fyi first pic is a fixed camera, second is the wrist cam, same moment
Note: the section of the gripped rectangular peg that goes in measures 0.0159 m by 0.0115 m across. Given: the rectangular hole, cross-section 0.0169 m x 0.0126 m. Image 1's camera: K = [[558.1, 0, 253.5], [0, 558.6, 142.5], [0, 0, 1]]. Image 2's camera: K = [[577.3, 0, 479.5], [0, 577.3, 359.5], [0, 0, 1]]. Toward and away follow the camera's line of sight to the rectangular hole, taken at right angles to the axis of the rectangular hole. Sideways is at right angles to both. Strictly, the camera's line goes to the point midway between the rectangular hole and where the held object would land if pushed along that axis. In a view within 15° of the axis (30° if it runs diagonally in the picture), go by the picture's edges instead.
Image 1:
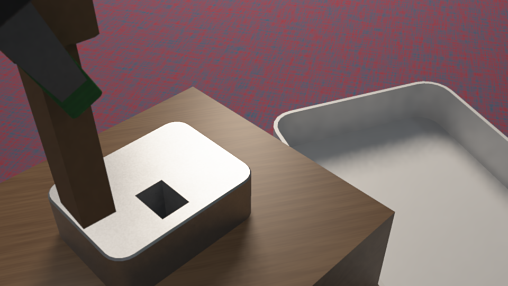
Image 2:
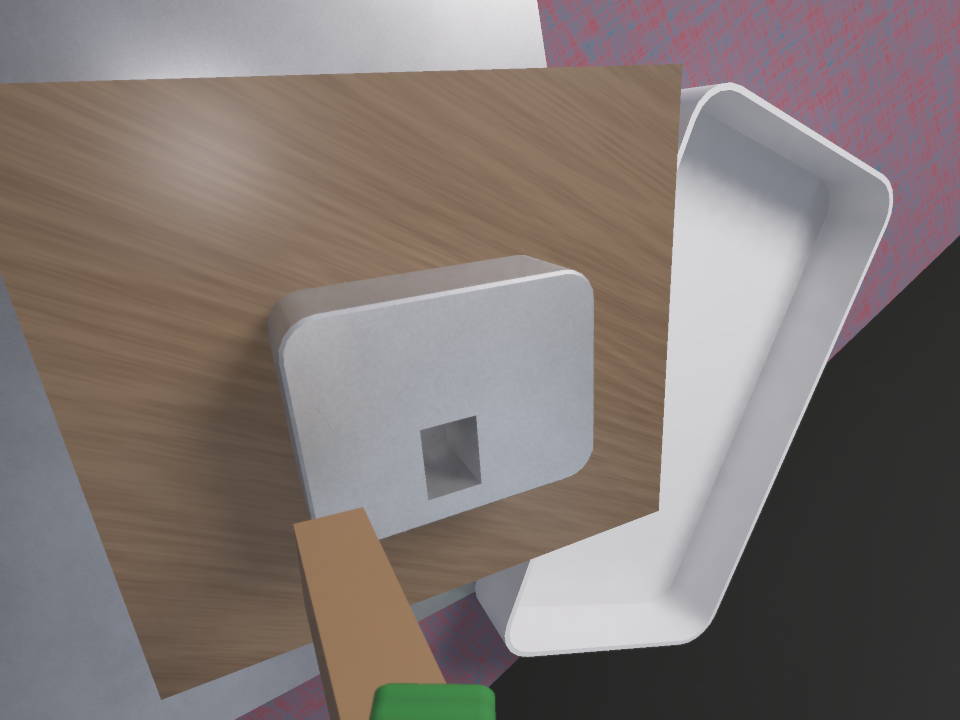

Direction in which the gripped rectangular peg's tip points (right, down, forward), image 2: [-0.41, -0.27, 0.87]
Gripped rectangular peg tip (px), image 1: [88, 208]
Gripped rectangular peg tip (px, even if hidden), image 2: [333, 553]
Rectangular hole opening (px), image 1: [162, 198]
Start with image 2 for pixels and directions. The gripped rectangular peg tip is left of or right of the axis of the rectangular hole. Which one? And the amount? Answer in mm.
Left, 27.7 mm
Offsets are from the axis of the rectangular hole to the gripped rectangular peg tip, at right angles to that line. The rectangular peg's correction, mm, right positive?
27.7 mm
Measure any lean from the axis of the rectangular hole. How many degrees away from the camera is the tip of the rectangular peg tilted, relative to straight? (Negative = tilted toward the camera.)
2°
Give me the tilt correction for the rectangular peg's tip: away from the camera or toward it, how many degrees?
Toward the camera, 2°
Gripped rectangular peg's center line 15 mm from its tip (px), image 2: [352, 610]
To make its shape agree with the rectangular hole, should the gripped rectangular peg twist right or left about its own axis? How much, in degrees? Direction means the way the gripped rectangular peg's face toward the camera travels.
Left, 4°
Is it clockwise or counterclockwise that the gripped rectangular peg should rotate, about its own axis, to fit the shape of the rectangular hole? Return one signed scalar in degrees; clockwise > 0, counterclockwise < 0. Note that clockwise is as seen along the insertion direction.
-4
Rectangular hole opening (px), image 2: [452, 458]
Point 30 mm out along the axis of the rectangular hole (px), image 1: [153, 135]
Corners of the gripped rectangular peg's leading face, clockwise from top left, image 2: [297, 524], [358, 509], [366, 580], [307, 597]
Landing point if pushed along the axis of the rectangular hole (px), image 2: [316, 503]
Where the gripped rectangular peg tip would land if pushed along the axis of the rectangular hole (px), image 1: [97, 242]
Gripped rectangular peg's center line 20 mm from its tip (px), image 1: [75, 161]
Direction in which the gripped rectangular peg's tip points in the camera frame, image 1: [0.02, 0.79, 0.61]
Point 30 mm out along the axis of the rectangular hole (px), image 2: [518, 538]
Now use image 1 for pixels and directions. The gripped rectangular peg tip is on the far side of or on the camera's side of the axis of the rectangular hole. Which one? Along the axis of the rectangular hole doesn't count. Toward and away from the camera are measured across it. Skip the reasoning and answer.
Camera's side
